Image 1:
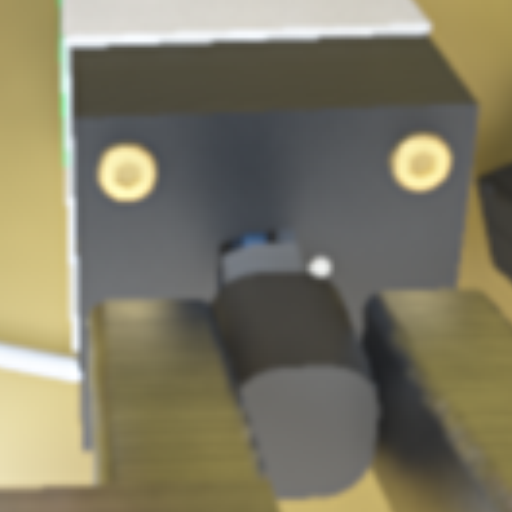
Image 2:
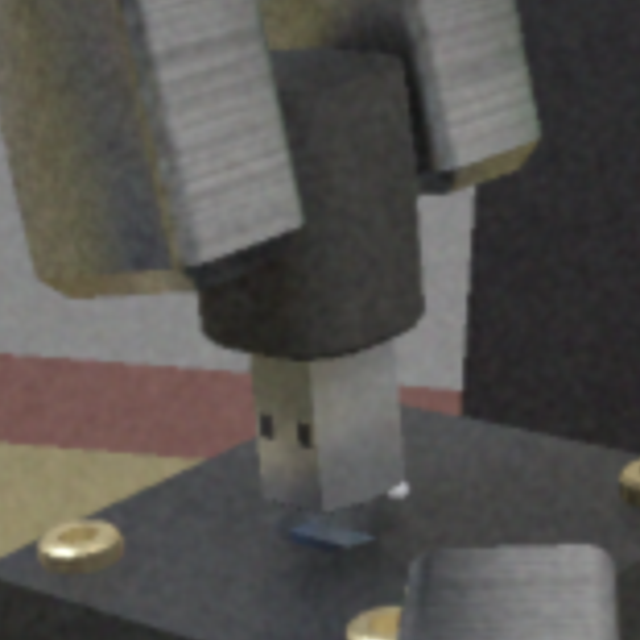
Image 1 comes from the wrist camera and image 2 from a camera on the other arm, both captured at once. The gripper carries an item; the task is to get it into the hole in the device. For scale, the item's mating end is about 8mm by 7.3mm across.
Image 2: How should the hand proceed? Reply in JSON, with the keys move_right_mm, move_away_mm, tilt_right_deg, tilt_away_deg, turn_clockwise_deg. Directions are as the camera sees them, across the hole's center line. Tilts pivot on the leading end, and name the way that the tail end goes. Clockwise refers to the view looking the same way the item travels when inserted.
{"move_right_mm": 0.1, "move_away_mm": -0.1, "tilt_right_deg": 0, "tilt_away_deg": 0, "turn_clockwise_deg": 0}
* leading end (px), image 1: (258, 278)
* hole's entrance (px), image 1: (255, 269)
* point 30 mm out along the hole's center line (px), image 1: (297, 422)
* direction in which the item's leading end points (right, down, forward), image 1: [-0.01, -0.52, 0.86]
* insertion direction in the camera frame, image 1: [-0.01, -0.52, 0.86]
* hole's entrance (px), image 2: (333, 524)
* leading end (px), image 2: (328, 491)
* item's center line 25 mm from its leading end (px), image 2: (296, 142)
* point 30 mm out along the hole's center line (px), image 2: (295, 104)
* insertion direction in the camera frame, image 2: [0.05, 0.89, 0.45]
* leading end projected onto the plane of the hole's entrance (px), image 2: (331, 523)
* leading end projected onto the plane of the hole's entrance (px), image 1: (255, 267)
